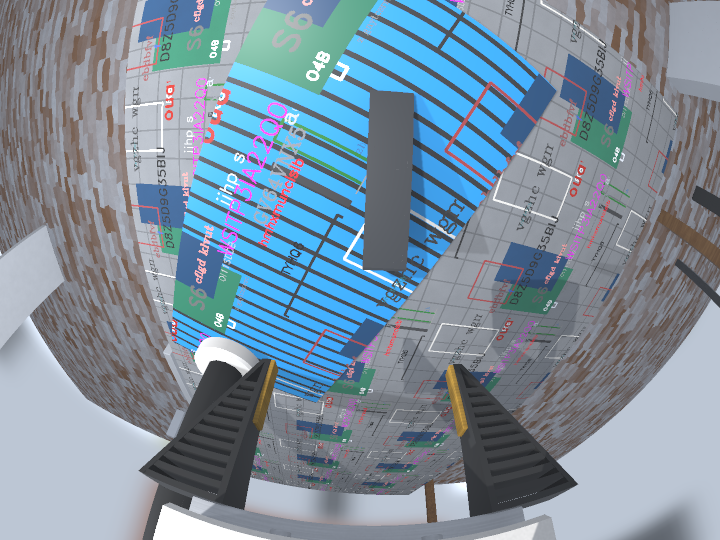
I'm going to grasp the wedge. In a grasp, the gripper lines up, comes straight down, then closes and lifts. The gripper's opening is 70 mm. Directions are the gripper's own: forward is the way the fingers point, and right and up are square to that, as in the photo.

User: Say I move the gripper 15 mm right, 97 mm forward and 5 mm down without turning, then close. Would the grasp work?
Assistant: Yes.

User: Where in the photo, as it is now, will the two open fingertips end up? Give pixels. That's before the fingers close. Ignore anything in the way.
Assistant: (335, 258) and (435, 261)
